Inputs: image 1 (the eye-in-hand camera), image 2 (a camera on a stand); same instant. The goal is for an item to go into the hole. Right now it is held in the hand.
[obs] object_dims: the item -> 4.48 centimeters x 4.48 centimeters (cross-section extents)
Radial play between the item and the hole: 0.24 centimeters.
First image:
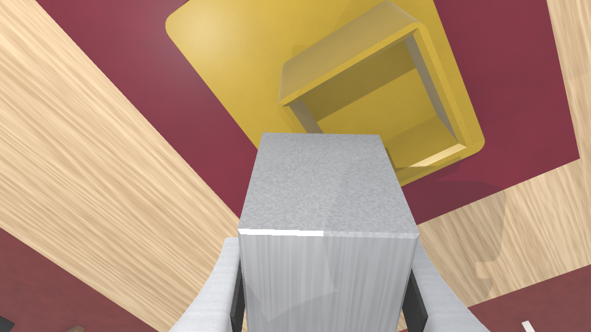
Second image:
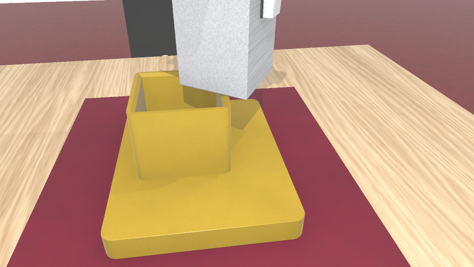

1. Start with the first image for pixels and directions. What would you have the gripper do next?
Swing the item's back end 3° to the far side, pivoting on its leading end. Roll it 32° counterclockwise, as seen from its back end. Move the item 27.6 mm right and 17.7 mm to the near side. Then guide it straight in.
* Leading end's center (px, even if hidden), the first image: (318, 181)
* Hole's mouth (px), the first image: (377, 127)
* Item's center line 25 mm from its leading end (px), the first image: (320, 218)
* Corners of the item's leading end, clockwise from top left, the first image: (265, 133), (376, 135), (364, 222), (268, 220)
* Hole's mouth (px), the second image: (179, 88)
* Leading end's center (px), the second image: (228, 77)
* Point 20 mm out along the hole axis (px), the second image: (176, 57)
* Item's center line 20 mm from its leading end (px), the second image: (227, 47)
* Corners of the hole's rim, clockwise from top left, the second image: (141, 74), (215, 70), (223, 104), (134, 110)
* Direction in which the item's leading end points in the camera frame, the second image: [-0.01, 0.81, 0.59]
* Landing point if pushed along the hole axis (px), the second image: (228, 79)
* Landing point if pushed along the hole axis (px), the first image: (318, 178)
